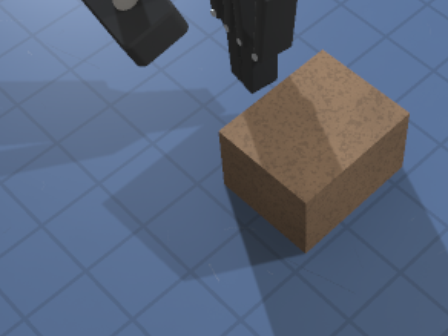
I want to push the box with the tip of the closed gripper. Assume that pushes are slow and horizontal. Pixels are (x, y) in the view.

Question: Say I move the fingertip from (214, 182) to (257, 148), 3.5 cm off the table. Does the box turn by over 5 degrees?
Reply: Yes.
